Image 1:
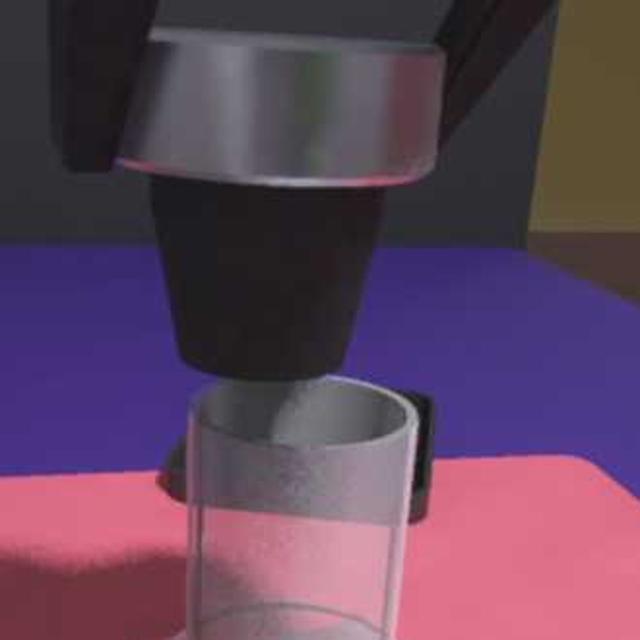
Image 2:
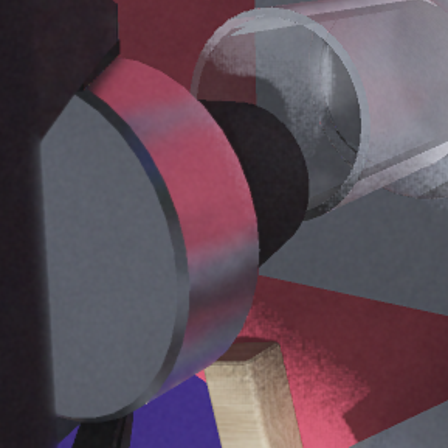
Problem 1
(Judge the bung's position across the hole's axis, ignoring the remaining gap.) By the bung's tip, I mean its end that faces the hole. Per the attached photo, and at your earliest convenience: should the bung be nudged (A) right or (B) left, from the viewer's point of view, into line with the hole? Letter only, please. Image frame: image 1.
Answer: A

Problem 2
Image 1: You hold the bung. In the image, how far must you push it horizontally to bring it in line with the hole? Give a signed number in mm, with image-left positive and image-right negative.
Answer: -7 mm

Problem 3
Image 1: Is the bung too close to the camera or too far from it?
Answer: Too close

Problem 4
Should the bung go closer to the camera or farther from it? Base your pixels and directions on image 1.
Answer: Farther

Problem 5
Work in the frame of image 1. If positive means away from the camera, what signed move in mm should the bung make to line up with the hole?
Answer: +5 mm
